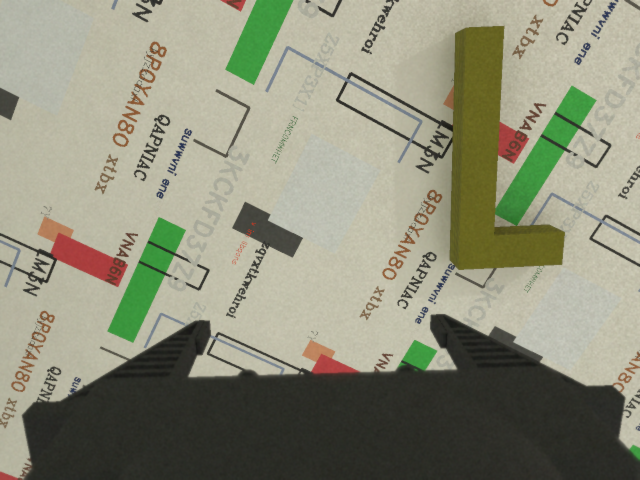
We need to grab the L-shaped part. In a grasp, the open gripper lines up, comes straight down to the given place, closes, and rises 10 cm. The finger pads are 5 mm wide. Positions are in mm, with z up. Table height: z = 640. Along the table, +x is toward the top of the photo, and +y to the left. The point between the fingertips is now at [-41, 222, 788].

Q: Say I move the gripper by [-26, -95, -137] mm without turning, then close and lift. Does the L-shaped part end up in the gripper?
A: No.
